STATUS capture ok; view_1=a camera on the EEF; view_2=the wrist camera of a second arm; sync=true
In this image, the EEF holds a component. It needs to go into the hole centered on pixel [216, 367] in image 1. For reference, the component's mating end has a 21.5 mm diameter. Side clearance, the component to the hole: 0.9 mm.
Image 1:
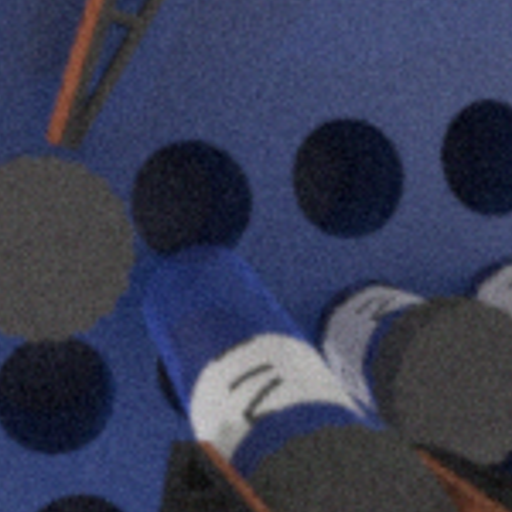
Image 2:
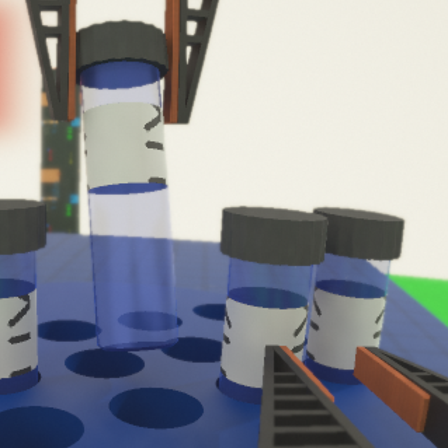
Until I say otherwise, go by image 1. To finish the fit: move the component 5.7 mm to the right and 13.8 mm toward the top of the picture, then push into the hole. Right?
Not yet. That move goes the wrong way. Swing the component's back end 13.7 degrees toward the top of the picture, pivoting on its tip. Shift the component 5.7 mm to the right and 13.8 mm toward the bottom of the picture. Then guide it straight in.
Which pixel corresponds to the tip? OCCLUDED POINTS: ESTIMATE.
(201, 300)
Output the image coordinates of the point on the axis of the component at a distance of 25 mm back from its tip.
(235, 356)
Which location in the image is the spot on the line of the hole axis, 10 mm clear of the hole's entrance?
(228, 377)
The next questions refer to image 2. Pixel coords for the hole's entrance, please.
(104, 362)
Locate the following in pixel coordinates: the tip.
(137, 346)
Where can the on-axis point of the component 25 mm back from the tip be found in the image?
(132, 252)
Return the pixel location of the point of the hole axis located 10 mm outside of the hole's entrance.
(105, 330)
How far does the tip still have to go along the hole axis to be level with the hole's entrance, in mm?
9.7 mm
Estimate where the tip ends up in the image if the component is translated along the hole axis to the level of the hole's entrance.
(136, 379)
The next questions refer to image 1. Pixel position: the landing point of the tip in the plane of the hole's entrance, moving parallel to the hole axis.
(190, 294)
